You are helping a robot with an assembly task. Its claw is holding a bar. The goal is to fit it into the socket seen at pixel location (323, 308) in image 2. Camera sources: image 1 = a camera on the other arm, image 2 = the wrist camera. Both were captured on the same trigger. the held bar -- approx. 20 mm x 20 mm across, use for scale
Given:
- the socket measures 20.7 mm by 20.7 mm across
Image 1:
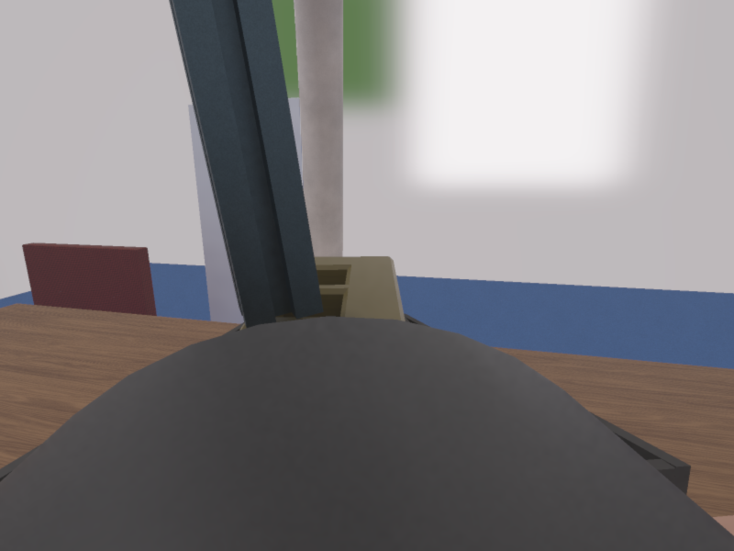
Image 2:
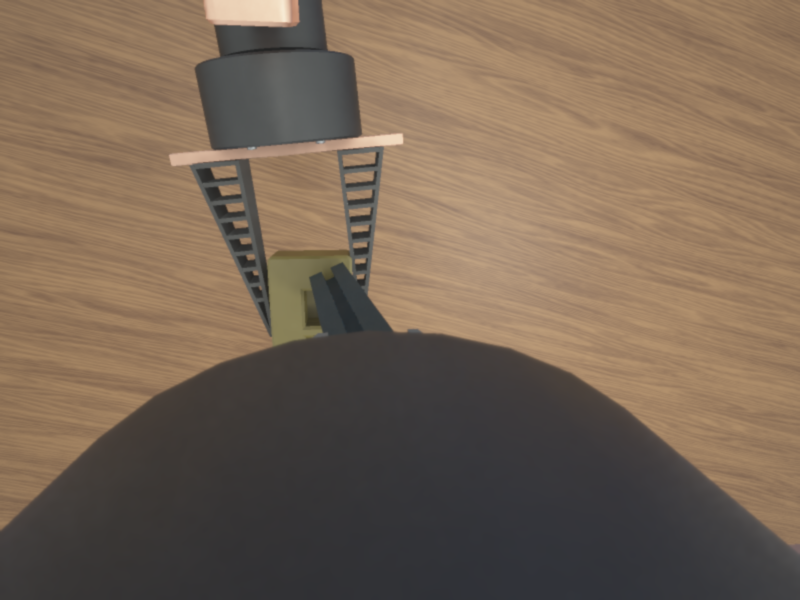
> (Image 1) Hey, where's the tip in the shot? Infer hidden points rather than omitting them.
[279, 309]
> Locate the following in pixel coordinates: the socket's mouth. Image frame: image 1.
[308, 301]
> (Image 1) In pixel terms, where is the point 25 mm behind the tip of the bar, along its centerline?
[261, 222]
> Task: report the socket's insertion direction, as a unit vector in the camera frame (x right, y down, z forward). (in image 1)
[0.01, 0.95, 0.31]
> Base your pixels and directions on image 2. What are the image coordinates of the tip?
[333, 285]
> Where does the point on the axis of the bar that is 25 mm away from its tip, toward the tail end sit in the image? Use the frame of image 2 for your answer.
[338, 295]
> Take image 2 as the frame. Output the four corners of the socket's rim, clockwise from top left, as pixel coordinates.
[303, 291], [341, 290], [342, 325], [305, 327]
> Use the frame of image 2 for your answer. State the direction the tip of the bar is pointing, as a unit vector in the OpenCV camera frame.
[-0.23, -0.22, 0.95]
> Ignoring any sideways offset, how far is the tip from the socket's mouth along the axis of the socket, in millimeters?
3.1 mm
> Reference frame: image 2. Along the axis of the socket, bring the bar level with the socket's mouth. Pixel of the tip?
[333, 284]
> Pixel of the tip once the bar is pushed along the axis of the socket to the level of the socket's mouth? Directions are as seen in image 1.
[280, 319]
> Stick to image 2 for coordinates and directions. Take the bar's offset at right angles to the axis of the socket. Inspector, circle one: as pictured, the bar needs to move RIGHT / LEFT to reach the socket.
Left
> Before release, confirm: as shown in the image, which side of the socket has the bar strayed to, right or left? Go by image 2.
Right
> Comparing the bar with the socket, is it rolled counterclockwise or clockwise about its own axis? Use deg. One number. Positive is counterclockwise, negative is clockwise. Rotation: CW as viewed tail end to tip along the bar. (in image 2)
23
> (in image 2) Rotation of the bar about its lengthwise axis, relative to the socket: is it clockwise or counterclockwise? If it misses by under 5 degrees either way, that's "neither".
counterclockwise
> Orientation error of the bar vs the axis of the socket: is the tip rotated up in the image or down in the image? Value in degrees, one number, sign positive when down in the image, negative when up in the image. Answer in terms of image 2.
0
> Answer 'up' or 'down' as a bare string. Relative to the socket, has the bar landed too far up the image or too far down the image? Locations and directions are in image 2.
up
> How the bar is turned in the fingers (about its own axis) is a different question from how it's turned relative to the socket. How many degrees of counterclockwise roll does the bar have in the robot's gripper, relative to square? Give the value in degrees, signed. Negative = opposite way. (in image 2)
21
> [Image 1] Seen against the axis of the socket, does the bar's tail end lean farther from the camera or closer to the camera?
farther
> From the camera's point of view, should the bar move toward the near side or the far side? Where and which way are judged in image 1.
Toward the far side.
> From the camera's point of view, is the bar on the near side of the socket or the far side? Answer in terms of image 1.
The near side.
